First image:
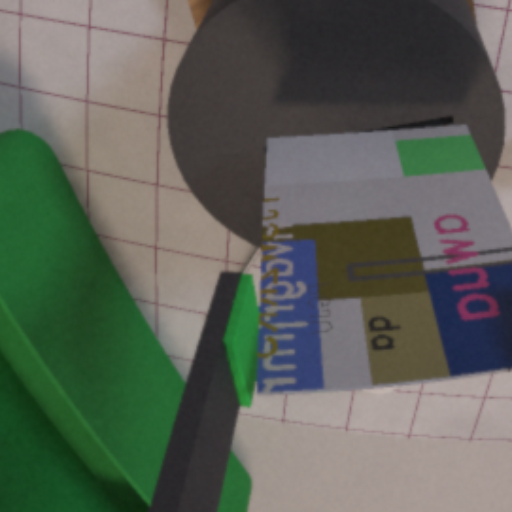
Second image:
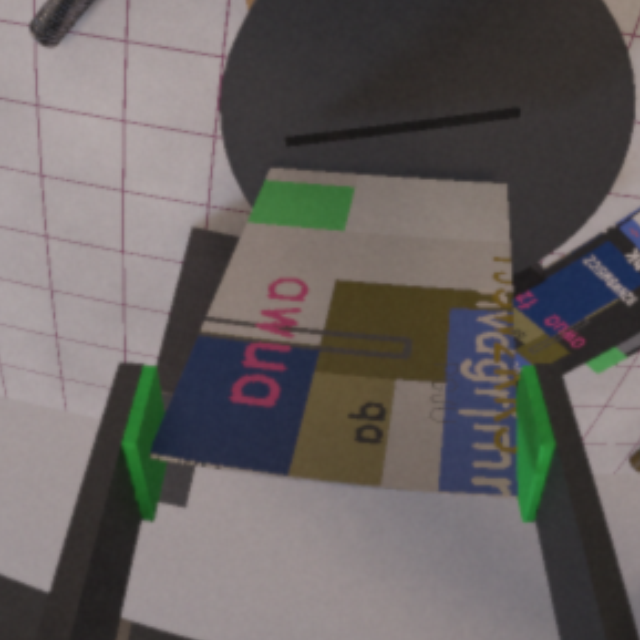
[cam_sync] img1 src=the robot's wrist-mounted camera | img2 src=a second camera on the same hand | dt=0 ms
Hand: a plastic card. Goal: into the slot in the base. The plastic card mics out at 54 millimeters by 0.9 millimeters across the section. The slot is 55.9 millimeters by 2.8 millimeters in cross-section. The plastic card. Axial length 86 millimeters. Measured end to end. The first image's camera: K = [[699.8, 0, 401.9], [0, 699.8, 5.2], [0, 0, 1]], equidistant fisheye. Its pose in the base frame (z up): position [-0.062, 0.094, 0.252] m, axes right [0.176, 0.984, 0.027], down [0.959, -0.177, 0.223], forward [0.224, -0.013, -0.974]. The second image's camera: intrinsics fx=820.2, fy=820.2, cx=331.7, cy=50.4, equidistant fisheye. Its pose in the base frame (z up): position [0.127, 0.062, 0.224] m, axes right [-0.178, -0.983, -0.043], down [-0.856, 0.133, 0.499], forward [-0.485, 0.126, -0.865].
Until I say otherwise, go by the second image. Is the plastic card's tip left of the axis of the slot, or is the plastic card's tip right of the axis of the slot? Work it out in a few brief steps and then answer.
Leading end at x=387, y=177, slot at x=401, y=127
Gap along the axis ≈ 10.6 mm
Pushed straight in, it lands at x=387, y=155
Its miss has a component of 14.1 px left
Scale that way ≈ 4.24 px/mm
Offset = 14.1 / 4.24 = 3.3 mm
Answer: left
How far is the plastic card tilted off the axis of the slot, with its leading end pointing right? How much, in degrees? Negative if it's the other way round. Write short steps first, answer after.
Leading end at x=387, y=177
50 mm back along its center line: x=360, y=323
If it were straight, that would be at x=384, y=322
The difference has a component of 24.4 px left
At about 5.71 px/mm, that's 24.4 / 5.71 = 4.3 mm
Its tail end leans asin(4.3 / 50) = 5° that way, so its leading end points right
Answer: +5
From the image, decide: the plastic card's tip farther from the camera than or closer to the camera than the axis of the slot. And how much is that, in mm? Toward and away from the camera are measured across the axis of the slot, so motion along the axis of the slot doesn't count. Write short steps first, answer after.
The second image: leading end at x=387, y=177, slot at x=401, y=127
The first image: leading end at x=367, y=133, slot at x=357, y=136
Let g be the gap along the axis, d the offset away from the second image's camera, and s the offset to the right in the second image
s ≈ -3.3 mm
In the second image it looks 11.3 mm out along the axis: 0.46 g + 0.89 d + 0.02 s = 11.3
In the first image it looks -0.9 mm out along the axis: 0.52 g - 0.85 d + 0.06 s = -0.9
Solving: g = 10.6 mm, d = 7.3 mm
Answer: 7.3 mm farther
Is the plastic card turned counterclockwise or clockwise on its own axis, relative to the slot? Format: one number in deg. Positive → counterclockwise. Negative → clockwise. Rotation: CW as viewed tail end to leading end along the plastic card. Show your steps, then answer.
Across its leading end, its midline runs from x=276, y=169 to x=500, y=184
Matched to the slot, that would run from x=278, y=185 to x=500, y=168
So it's rolled about 10° clockwise
Answer: -10
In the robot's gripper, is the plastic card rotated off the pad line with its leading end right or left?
right
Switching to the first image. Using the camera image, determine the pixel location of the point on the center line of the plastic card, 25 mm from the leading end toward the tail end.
x=377, y=185
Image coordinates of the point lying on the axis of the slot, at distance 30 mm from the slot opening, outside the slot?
x=357, y=198
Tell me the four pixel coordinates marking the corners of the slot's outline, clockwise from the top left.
x=263, y=147, x=452, y=115, x=454, y=123, x=265, y=154
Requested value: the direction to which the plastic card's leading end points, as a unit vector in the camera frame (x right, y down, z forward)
[-0.14, -0.34, 0.93]
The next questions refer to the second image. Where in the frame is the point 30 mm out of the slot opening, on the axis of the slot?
x=402, y=195
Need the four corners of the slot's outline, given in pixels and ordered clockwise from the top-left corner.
x=284, y=136, x=519, y=106, x=520, y=117, x=286, y=147
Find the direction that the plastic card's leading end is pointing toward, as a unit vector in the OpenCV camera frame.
[0.15, -0.38, 0.91]
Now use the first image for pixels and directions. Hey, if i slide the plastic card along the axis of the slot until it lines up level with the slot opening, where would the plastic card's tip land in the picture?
x=367, y=113
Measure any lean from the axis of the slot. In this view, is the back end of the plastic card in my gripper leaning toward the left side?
No
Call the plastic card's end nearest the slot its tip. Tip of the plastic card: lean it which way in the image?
Right
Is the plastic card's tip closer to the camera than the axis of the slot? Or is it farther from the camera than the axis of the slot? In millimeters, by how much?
7.5 mm closer
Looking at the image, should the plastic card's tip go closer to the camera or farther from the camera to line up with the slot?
farther
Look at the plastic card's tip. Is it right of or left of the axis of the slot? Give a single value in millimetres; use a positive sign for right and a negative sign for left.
+2.9
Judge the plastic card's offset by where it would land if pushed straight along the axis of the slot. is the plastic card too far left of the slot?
no
